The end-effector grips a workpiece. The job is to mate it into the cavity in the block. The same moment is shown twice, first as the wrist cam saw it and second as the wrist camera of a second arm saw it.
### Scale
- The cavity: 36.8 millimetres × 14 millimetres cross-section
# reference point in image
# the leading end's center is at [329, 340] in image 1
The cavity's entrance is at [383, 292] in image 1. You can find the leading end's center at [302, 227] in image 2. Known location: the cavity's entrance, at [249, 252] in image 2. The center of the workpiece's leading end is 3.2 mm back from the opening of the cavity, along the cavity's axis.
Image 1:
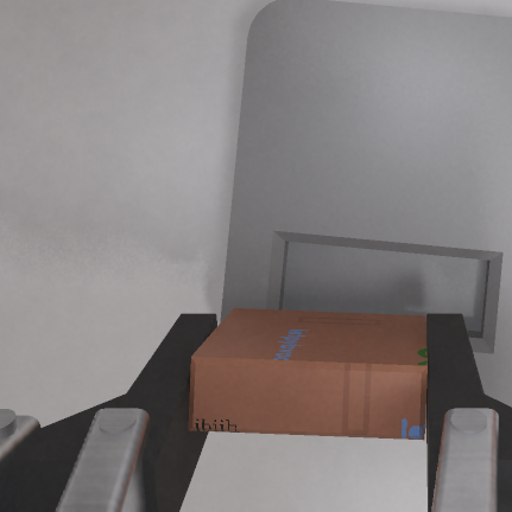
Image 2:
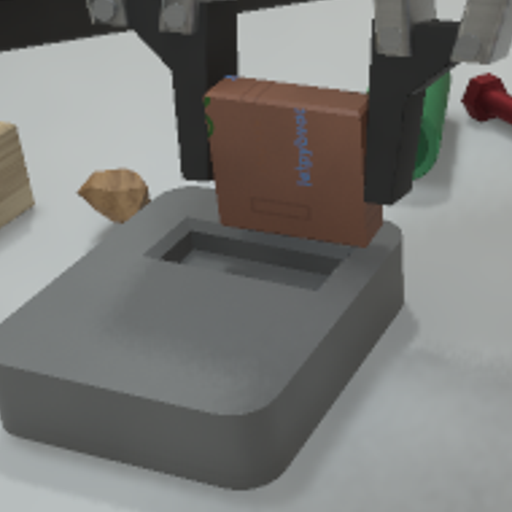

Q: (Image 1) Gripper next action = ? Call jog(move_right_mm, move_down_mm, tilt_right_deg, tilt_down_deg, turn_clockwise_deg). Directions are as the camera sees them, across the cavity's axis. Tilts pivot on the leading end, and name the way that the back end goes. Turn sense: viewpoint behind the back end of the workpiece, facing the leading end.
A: jog(9.3, -7.7, 0, 0, 3)

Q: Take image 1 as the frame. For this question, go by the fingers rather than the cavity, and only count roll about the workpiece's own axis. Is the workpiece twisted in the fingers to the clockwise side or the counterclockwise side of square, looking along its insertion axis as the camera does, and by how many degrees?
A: the clockwise side, 2.3 degrees

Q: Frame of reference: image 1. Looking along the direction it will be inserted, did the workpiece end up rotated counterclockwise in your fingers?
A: No
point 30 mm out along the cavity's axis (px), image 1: [375, 337]
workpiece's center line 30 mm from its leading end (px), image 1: [307, 398]
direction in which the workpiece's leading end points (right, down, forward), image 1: [0.00, 0.01, 1.00]
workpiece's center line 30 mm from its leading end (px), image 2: [291, 96]
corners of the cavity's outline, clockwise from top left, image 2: [154, 253], [189, 222], [342, 251], [314, 284]
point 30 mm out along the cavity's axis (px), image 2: [233, 121]
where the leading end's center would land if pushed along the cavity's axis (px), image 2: [303, 240]
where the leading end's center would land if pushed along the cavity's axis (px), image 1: [330, 335]
